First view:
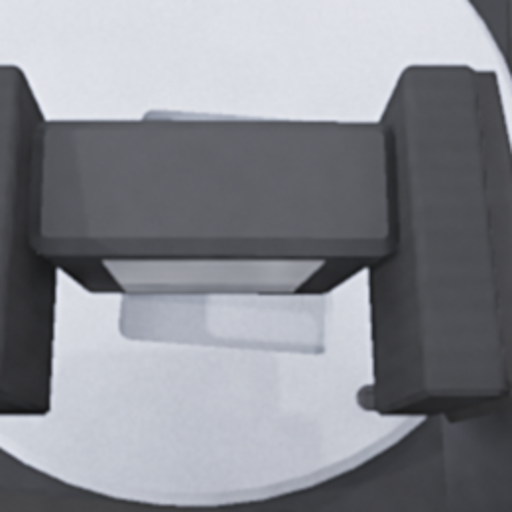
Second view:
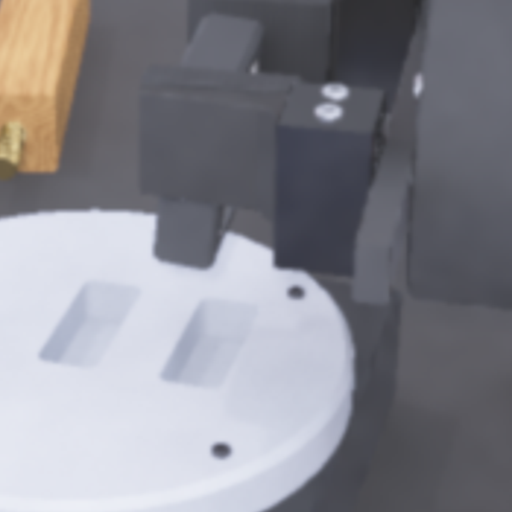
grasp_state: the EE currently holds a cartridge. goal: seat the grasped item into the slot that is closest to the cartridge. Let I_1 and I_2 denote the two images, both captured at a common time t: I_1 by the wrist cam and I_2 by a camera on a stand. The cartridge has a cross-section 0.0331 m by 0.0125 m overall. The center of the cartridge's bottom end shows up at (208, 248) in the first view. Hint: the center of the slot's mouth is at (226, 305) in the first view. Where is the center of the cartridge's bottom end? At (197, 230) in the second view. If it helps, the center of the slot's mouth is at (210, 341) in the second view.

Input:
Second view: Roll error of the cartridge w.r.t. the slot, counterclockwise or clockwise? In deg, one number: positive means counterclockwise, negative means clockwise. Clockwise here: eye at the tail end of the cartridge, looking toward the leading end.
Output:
4.5

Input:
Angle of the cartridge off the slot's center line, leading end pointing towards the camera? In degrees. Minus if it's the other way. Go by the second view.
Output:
-0.1

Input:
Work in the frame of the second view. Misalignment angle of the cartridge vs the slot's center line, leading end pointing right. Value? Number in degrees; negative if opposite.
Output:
-6.0

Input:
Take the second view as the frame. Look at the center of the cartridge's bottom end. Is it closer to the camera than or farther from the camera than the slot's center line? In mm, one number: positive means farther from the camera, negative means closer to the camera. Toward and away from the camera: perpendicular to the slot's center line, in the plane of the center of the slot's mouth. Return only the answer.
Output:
-2.2

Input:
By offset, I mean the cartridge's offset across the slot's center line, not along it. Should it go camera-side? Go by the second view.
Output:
No.

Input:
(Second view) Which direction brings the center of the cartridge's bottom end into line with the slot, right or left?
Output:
right

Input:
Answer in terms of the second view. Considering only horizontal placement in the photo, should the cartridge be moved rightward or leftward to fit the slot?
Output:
It should be moved rightward.

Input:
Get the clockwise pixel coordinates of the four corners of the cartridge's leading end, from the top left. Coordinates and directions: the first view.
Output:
(94, 211), (322, 212), (324, 285), (92, 284)

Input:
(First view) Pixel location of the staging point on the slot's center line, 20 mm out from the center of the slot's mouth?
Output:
(228, 279)

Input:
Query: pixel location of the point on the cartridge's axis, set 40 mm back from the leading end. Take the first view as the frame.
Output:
(214, 184)

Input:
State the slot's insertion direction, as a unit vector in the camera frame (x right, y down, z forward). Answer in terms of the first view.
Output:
[0.00, 0.31, 0.95]

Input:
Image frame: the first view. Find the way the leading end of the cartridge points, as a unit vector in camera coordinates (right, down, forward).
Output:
[-0.02, 0.21, 0.98]

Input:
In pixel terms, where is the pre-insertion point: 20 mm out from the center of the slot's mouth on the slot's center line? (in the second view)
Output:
(211, 260)

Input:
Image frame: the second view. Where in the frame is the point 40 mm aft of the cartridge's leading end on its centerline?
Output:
(219, 50)

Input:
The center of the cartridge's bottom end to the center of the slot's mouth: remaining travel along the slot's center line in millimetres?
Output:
28.3 mm

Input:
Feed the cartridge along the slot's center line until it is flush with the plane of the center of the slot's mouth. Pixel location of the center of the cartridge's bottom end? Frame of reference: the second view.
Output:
(196, 347)

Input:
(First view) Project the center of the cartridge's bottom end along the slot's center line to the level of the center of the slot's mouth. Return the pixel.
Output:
(209, 291)
